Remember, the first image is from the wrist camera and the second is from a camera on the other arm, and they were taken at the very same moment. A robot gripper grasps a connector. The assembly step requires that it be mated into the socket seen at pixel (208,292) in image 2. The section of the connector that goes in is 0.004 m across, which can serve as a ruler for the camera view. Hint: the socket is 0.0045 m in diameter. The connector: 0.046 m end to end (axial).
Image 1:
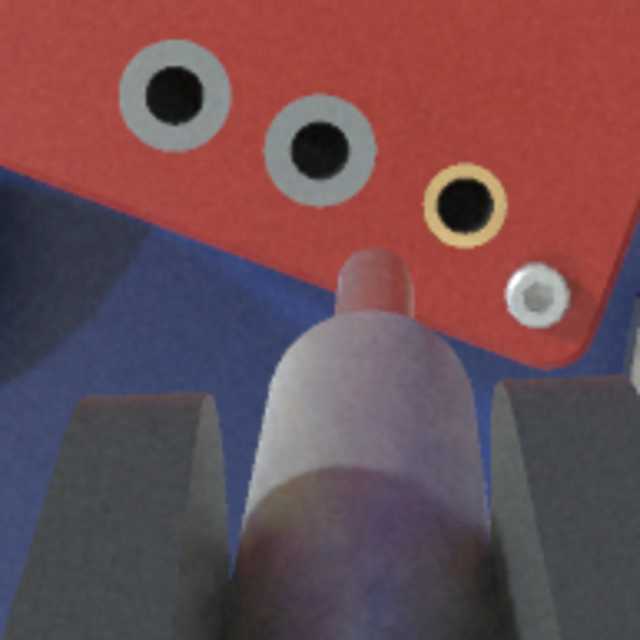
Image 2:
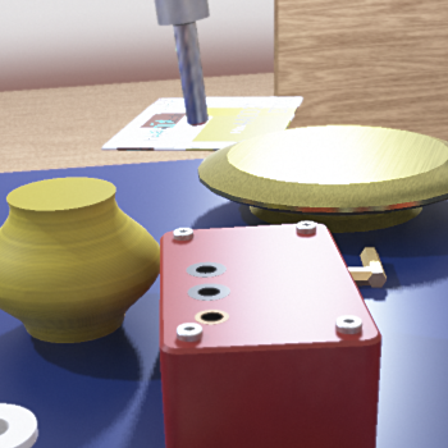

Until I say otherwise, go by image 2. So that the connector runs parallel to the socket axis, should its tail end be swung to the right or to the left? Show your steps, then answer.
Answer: Tip at (198, 124)
20 mm back along its center line: (182, 7)
If it were straight, that would be at (194, 6)
The difference has a component of 12.0 px to the left
At about 5.94 px/mm, that's 12.0 / 5.94 = 2.0 mm
Its tail end leans asin(2.0 / 20) = 6° that way, so its tip points to the right
=> Right
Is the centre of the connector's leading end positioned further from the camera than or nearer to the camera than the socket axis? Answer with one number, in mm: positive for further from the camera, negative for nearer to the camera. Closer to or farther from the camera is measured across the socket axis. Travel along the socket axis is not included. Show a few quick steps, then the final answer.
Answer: Tip at (198, 124), socket at (208, 292)
Gap along the axis ≈ 34.4 mm
Pushed straight in, it lands at (204, 300)
Its miss has a component of 8.3 px nearer to the camera
Scale that way ≈ 2.05 px/mm
Offset = 8.3 / 2.05 = 4.0 mm
=> -4.0
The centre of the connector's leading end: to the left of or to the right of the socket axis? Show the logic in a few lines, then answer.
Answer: Tip at (198, 124), socket at (208, 292)
Gap along the axis ≈ 34.4 mm
Pushed straight in, it lands at (204, 300)
Its miss has a component of 4.4 px to the left
Scale that way ≈ 5.1 px/mm
Offset = 4.4 / 5.1 = 0.9 mm
=> Left
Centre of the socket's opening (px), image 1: (320, 150)
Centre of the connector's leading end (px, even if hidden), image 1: (375, 280)
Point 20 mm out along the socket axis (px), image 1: (316, 193)
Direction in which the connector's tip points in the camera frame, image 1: [0.03, -0.09, 1.00]
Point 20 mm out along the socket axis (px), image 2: (205, 195)
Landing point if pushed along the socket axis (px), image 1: (365, 181)
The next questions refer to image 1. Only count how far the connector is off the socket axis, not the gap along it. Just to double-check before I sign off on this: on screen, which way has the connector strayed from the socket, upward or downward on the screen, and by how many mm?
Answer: Downward, 2.4 mm
